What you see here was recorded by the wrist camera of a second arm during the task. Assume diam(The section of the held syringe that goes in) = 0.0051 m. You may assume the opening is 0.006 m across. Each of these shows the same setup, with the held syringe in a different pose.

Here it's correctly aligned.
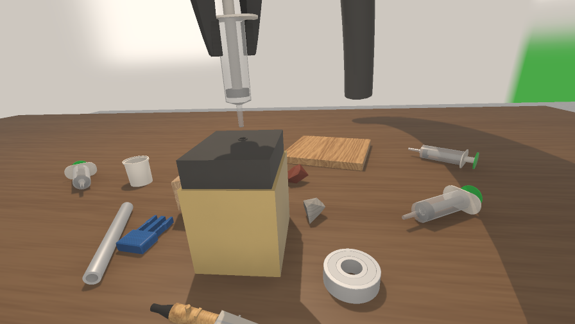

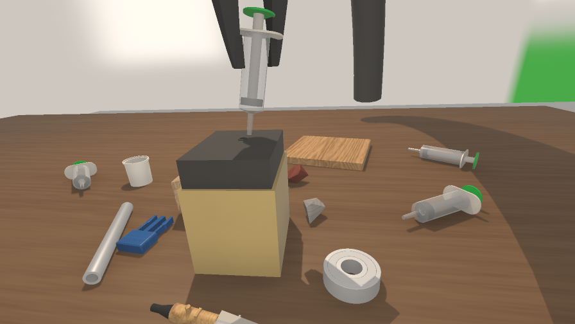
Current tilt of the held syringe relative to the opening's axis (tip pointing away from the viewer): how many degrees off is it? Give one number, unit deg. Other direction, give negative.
-5
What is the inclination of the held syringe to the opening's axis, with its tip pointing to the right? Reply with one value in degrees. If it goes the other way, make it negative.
-10
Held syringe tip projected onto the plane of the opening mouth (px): [249, 136]

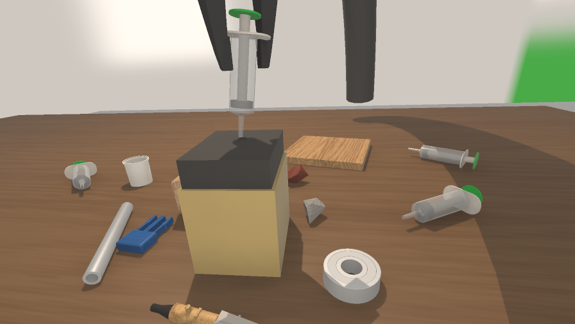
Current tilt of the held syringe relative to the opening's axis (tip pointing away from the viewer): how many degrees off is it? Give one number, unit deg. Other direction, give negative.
-4
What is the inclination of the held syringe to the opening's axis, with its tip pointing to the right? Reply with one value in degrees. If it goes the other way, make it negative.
-8
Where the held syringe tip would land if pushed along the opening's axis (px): [240, 137]

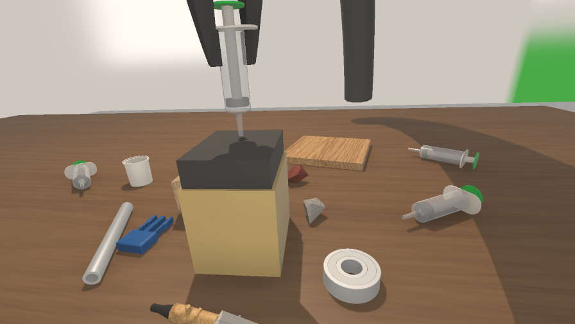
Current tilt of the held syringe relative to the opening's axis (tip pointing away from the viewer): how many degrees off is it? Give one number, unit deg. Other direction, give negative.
0
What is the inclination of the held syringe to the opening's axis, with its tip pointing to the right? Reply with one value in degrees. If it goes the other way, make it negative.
0
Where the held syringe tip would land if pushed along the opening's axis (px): [241, 139]

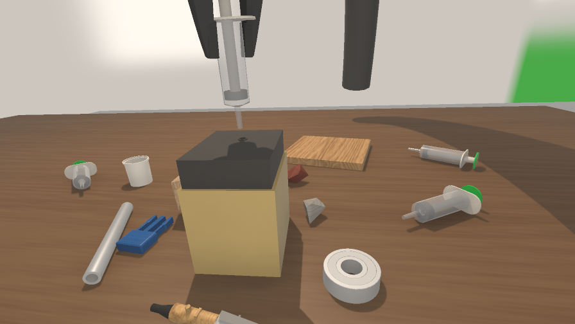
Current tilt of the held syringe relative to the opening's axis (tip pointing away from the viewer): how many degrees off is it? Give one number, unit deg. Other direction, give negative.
3
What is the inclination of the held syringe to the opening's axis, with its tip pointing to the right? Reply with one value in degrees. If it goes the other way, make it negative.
1
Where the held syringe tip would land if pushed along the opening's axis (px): [241, 138]
